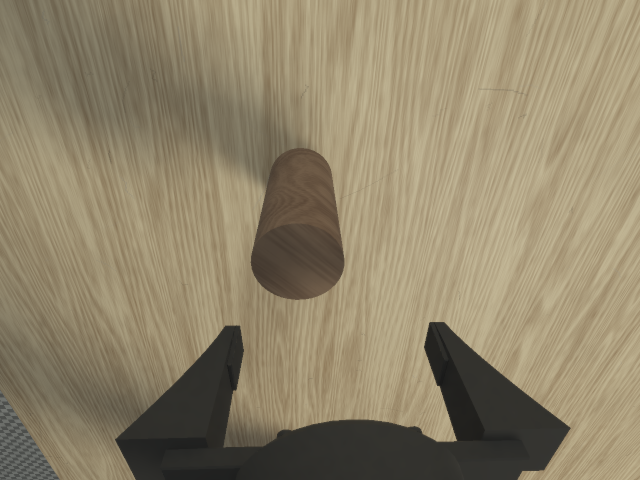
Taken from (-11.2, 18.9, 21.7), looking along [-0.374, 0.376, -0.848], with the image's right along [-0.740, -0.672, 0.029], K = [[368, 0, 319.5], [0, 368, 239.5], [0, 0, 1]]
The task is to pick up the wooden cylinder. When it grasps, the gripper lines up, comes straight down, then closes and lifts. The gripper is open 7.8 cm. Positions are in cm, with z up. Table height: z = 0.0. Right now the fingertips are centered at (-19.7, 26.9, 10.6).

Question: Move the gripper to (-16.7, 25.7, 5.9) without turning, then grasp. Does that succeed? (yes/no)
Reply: yes

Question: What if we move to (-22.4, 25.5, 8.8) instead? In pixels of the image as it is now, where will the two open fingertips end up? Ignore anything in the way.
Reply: (312, 318) and (474, 315)
